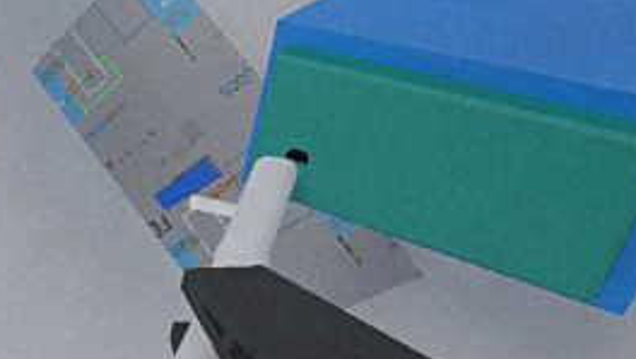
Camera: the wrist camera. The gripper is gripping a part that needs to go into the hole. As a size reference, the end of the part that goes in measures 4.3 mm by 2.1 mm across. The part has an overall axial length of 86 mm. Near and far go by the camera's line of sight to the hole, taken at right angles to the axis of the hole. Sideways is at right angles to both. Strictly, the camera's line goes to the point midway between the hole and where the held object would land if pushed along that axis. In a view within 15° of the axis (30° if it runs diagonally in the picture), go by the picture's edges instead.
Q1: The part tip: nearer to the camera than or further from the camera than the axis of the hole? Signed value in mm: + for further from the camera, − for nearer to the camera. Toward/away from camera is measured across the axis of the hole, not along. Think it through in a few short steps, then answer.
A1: Tip at (278, 162), hole at (297, 155)
Gap along the axis ≈ 7.7 mm
Pushed straight in, it lands at (296, 150)
Its miss has a component of 3.1 px nearer to the camera
Scale that way ≈ 4.56 px/mm
Offset = 3.1 / 4.56 = 0.7 mm
Answer: -0.7
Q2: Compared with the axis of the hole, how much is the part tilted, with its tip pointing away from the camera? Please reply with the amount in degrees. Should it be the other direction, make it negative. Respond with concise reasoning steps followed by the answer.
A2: Tip at (278, 162)
50 mm back along its center line: (233, 280)
If it were straight, that would be at (137, 257)
The difference has a component of 51.1 px nearer to the camera
At about 4.76 px/mm, that's 51.1 / 4.76 = 10.7 mm
Its back end leans asin(10.7 / 50) = 12° that way, so its tip points further from the camera
Answer: +12
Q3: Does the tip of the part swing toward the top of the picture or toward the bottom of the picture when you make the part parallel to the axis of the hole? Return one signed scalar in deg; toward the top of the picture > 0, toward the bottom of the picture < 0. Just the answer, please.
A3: -13
